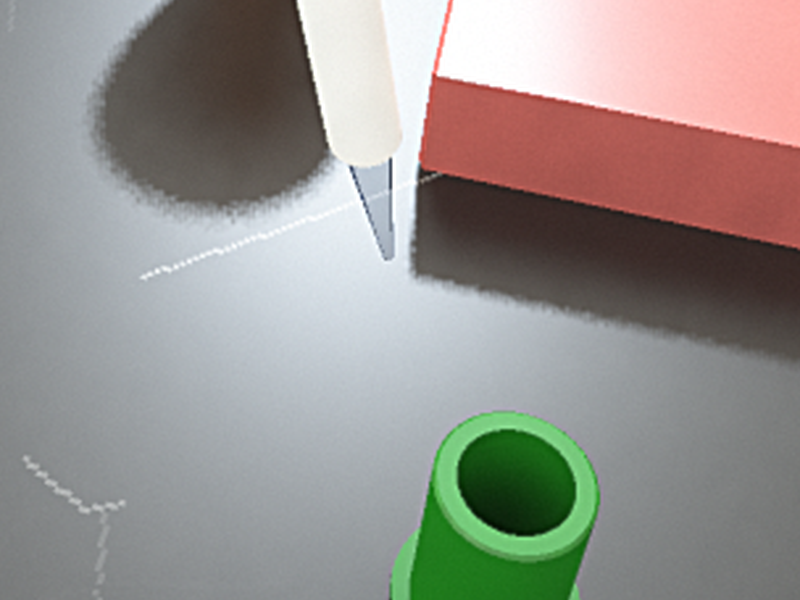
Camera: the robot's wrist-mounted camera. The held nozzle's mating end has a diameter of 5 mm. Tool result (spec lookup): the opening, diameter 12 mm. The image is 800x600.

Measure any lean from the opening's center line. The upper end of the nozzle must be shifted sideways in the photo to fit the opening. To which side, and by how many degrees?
Right, 9°
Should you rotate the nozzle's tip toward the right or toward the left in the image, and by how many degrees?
Toward the left, 9°
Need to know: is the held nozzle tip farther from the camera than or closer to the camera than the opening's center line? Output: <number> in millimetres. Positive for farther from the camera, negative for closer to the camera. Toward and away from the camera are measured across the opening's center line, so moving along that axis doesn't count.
18
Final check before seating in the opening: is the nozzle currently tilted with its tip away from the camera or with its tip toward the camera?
It is tilted with its tip 11° away from the camera.
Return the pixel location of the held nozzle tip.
(388, 257)
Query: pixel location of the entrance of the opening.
(516, 481)
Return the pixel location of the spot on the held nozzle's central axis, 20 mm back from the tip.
(368, 152)
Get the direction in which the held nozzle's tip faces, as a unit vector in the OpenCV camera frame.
[0.17, 0.65, 0.74]
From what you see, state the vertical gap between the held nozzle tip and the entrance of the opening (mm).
8
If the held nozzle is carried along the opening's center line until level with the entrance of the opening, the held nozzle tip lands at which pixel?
(381, 301)
